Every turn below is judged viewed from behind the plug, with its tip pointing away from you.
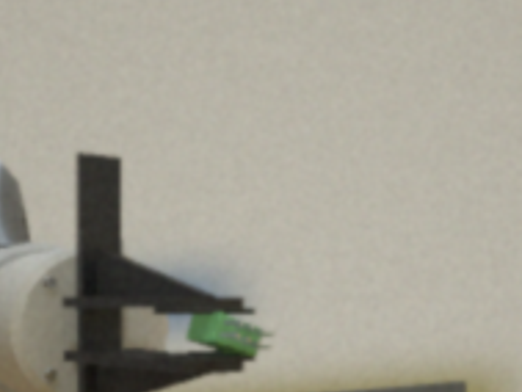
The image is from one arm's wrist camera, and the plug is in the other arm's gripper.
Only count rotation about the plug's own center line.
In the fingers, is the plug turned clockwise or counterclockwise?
counterclockwise

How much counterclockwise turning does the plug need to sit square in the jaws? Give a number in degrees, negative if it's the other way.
-18
